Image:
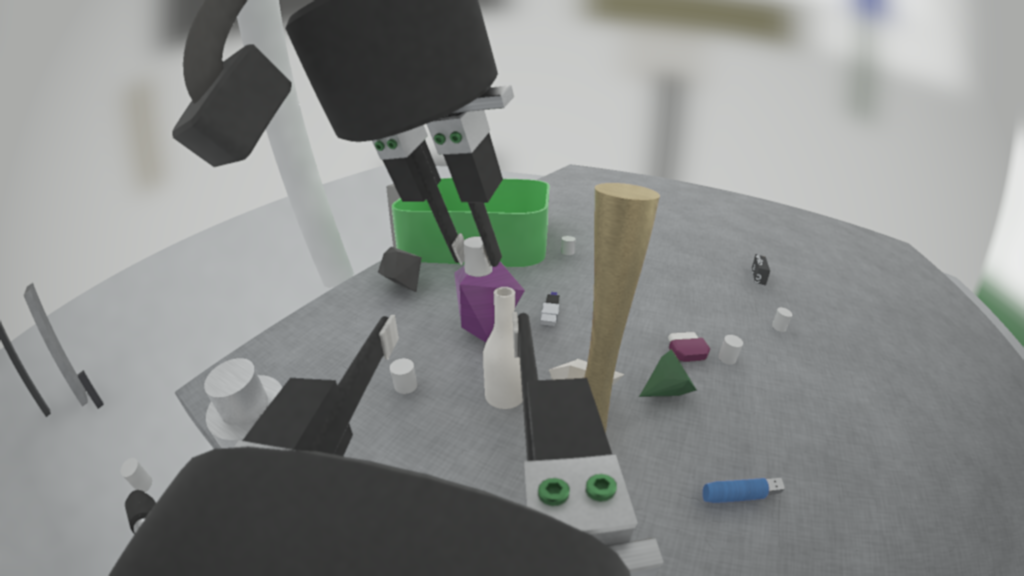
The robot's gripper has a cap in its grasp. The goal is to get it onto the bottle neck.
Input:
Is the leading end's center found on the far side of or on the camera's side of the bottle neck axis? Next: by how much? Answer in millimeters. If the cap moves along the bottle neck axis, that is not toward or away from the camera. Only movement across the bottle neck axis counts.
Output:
21.9 mm to the far side

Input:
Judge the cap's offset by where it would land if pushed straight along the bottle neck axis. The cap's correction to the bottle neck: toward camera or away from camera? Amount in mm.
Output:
Toward camera, 21.9 mm.

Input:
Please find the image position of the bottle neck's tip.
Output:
[504, 291]

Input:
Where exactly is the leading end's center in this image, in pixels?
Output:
[478, 270]

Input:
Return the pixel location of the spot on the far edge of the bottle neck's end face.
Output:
[504, 287]

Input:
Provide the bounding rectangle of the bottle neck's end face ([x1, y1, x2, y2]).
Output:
[494, 287, 514, 296]

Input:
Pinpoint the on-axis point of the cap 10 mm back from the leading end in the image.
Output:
[478, 255]

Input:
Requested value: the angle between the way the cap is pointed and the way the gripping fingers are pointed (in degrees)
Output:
23

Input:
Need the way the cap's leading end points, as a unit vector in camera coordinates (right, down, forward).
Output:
[-0.02, 0.87, 0.49]

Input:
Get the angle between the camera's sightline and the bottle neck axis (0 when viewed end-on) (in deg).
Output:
61

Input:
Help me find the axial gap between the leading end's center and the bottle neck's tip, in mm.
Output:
2.9

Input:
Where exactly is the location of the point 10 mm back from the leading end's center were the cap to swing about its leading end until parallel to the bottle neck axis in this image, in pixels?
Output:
[477, 254]

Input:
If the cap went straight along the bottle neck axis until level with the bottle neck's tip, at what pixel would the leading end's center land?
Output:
[478, 274]

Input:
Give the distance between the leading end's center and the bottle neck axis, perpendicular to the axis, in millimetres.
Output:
26.3
